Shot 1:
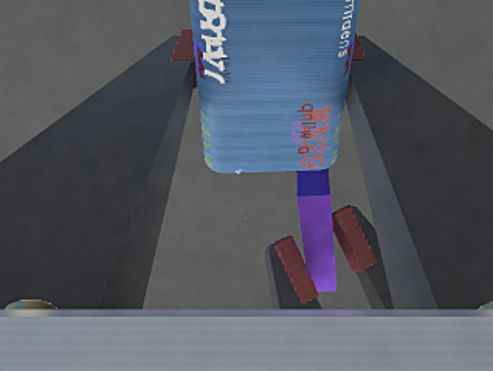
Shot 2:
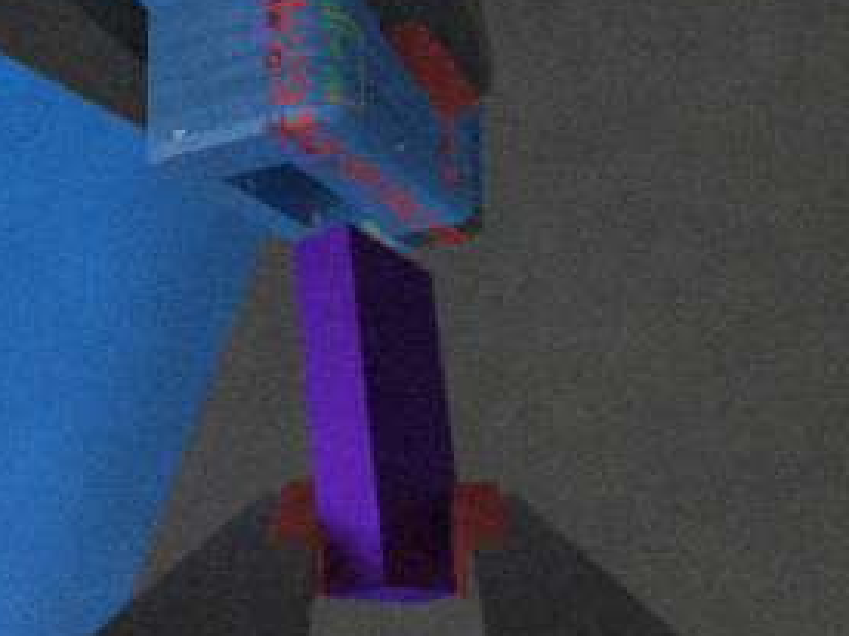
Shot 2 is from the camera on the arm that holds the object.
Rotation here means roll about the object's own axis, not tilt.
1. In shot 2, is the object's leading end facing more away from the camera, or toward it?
Away

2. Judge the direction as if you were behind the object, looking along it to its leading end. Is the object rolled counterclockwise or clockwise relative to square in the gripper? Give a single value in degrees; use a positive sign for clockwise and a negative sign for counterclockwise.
-32

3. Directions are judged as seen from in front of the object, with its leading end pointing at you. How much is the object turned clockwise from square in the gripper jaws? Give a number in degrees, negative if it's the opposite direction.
32

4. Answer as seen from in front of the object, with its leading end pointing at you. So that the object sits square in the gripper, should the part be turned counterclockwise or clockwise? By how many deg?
Counterclockwise, 32°
